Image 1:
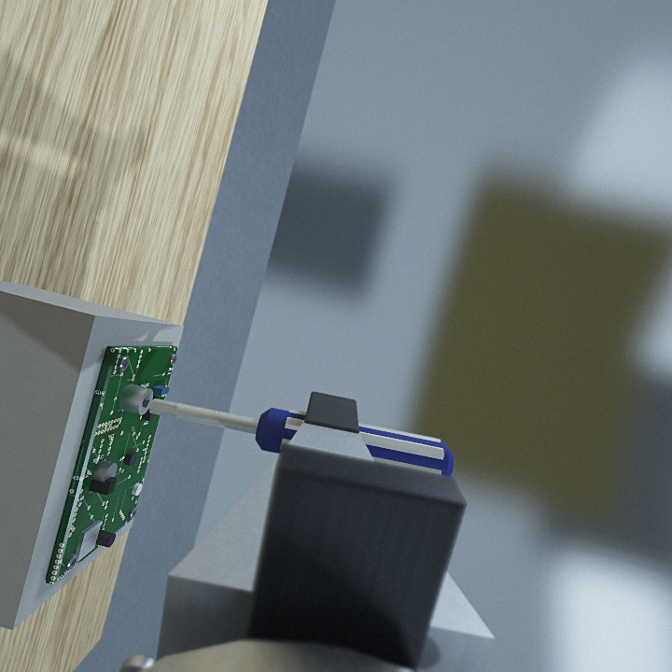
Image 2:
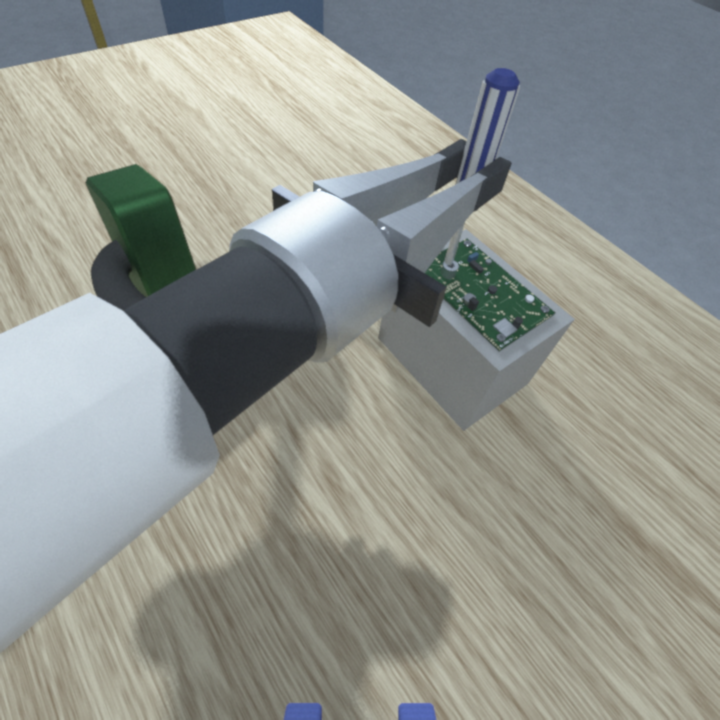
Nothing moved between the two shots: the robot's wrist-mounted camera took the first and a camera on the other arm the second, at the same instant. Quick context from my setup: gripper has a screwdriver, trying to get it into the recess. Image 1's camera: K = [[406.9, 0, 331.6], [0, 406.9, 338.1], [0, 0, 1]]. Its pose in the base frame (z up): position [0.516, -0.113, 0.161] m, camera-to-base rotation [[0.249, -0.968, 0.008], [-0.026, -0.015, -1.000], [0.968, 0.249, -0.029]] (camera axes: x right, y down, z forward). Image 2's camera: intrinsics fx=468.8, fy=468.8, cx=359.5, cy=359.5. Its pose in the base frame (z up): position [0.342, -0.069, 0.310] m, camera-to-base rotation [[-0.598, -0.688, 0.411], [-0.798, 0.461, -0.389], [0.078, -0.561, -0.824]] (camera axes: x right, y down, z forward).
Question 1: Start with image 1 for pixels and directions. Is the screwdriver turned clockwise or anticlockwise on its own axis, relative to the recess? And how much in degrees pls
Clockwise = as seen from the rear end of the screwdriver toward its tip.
Unclear from this view: probably between 4° anticlockwise and 35° anticlockwise. I'd look again from closer, or from another side.
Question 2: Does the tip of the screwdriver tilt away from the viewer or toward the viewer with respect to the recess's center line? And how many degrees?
Toward, 2°
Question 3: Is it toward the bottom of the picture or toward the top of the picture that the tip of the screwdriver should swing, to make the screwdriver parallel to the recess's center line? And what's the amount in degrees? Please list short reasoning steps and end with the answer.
Tip at (151, 405)
50 mm back along its center line: (283, 431)
If it were straight, that would be at (281, 439)
The difference has a component of 8.3 px toward the top of the picture
At about 2.78 px/mm, that's 8.3 / 2.78 = 3.0 mm
Its rear end leans asin(3.0 / 50) = 3° that way, so its tip points toward the bottom of the picture
Final answer: Up, 3°
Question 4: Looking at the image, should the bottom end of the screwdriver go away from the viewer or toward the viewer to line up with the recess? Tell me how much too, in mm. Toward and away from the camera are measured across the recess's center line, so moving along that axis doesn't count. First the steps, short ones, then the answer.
Image 1: tip at (151, 405), recess at (146, 401)
Image 2: tip at (448, 262), recess at (450, 265)
Let g be the gap along the axis, d the offset away from image 1's camera, and s the offset downward in image 1
s ≈ 0.8 mm
In image 1 it looks 2.2 mm out along the axis: 0.92 g + 0.39 d = 2.2
In image 2 it looks -2.0 mm across the axis (right is positive): 0.75 d + 0.66 s = -2.0
Solving: g = 3.8 mm, d = -3.4 mm
Final answer: Away, 3.4 mm
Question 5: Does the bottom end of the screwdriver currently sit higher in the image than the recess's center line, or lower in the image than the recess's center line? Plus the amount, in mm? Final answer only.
Lower, 0.8 mm
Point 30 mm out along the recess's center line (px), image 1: (221, 421)
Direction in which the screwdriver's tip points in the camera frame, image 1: [-0.98, -0.20, -0.01]
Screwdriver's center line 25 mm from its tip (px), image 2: (457, 231)
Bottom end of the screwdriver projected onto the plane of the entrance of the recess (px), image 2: (446, 267)
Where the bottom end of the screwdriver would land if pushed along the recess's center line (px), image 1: (141, 402)
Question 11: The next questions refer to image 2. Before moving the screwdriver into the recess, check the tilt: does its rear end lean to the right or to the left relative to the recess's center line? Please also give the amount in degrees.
Left, 1°
